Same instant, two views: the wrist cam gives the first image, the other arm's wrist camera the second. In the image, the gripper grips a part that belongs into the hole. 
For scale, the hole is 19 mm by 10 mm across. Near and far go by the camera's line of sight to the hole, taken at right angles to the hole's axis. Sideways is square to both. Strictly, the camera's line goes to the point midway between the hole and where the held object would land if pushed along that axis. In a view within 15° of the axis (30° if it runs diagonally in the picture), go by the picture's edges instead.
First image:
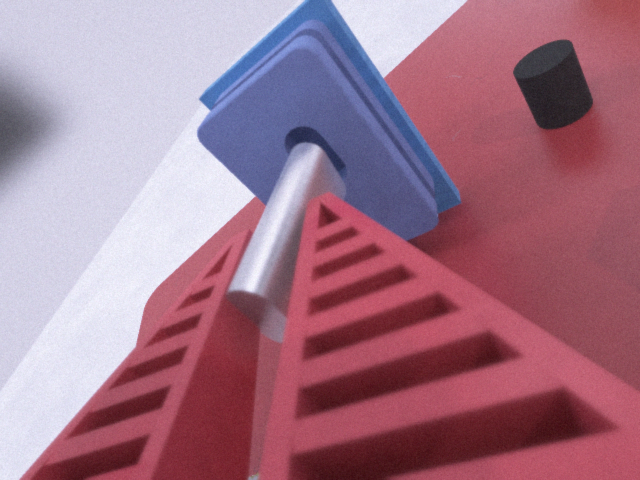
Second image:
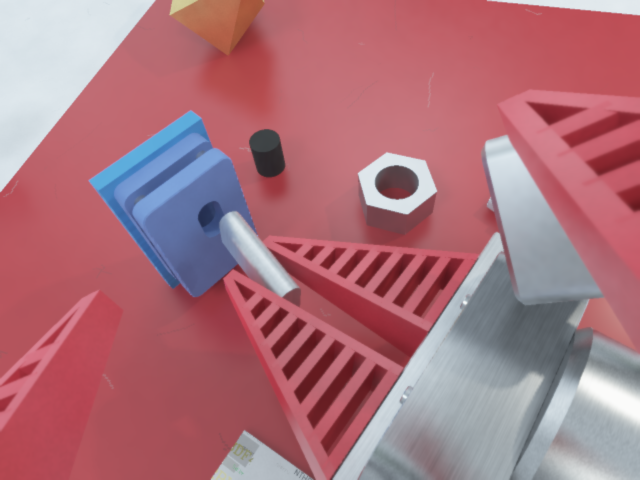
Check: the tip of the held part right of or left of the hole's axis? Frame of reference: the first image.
Right
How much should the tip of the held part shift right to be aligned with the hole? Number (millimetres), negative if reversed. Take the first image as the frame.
-1
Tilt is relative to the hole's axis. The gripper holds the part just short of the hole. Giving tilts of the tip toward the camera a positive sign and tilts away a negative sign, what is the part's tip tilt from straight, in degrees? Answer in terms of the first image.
+7°
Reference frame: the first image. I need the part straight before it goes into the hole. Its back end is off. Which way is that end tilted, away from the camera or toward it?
Away from the camera.
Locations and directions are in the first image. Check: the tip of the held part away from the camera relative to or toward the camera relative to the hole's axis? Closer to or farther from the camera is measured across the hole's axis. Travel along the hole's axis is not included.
Toward
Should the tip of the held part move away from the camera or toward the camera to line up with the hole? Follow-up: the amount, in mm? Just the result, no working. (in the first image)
Away, 2 mm
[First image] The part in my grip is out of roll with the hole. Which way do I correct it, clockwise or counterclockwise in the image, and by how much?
Counterclockwise, by 9°.
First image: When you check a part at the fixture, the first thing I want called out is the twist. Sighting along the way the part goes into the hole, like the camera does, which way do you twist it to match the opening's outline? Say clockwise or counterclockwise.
counterclockwise
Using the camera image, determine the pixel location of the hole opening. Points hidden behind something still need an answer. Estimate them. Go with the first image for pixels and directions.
(316, 158)
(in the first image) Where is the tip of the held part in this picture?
(319, 173)
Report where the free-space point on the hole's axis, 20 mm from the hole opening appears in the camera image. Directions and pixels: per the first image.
(304, 209)
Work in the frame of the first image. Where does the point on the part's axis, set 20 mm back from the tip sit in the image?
(295, 237)
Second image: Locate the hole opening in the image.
(212, 219)
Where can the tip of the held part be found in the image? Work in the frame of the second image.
(230, 228)
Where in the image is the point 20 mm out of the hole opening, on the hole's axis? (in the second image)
(246, 250)
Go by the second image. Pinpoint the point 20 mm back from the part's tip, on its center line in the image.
(259, 265)
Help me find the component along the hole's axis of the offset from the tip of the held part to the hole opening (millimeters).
8 mm
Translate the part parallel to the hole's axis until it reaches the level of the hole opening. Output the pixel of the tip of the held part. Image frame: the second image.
(217, 216)
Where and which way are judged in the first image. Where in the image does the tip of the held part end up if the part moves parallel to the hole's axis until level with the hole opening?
(323, 154)
